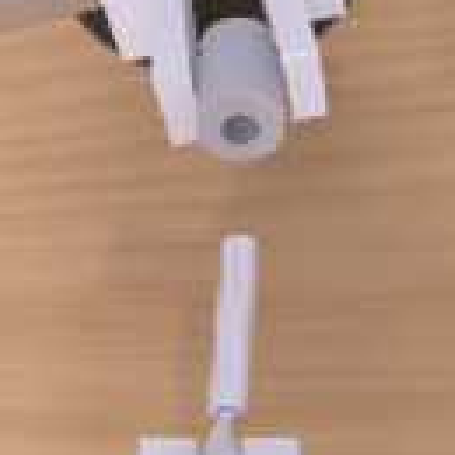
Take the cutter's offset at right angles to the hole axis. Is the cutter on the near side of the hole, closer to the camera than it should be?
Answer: No
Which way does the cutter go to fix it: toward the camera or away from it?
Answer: Toward the camera, 3.9 mm.
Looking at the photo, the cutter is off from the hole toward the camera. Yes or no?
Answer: No
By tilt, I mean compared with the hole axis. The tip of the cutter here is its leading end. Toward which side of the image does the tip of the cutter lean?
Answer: Right
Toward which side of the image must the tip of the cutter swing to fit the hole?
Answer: Left
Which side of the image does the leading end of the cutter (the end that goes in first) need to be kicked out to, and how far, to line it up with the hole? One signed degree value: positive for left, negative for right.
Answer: 3.8°
